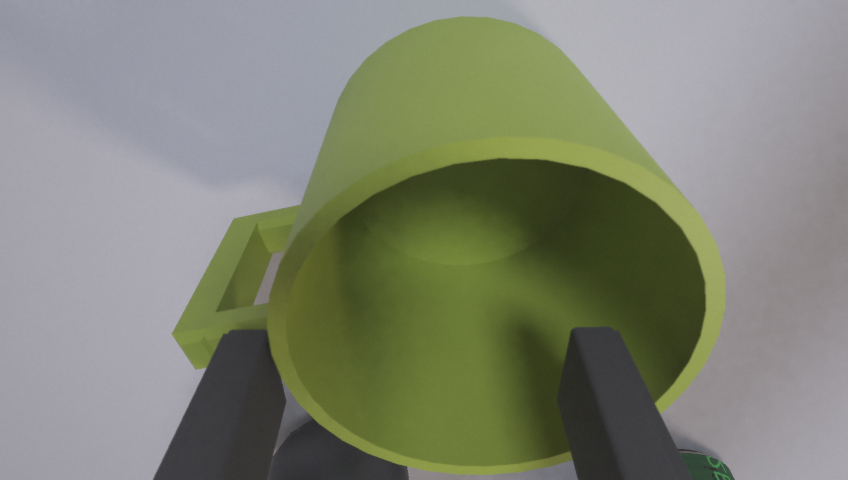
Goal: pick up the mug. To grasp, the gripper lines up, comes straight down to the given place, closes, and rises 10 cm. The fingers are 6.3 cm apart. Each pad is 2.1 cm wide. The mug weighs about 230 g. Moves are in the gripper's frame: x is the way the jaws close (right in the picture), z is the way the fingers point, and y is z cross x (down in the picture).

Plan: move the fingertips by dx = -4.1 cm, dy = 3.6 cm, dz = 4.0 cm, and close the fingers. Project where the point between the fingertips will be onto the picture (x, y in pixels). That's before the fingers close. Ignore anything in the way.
(294, 350)

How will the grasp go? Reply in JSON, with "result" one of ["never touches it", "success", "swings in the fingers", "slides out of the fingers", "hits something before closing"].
{"result": "hits something before closing"}
